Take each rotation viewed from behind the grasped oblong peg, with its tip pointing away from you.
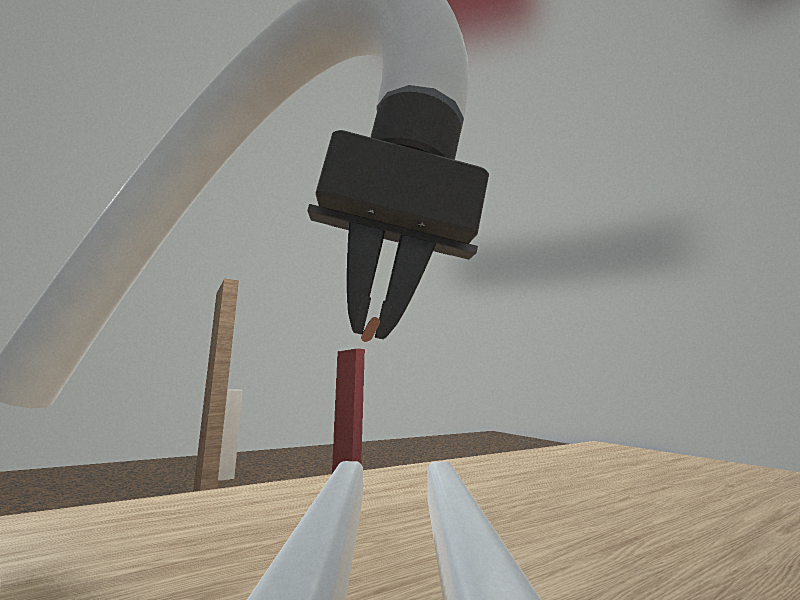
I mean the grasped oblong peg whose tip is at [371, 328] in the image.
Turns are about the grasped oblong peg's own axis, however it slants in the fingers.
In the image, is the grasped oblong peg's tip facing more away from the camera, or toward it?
toward
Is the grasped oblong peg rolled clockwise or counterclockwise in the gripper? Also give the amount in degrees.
13 degrees counterclockwise
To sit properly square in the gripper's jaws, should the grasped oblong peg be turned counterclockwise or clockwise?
clockwise
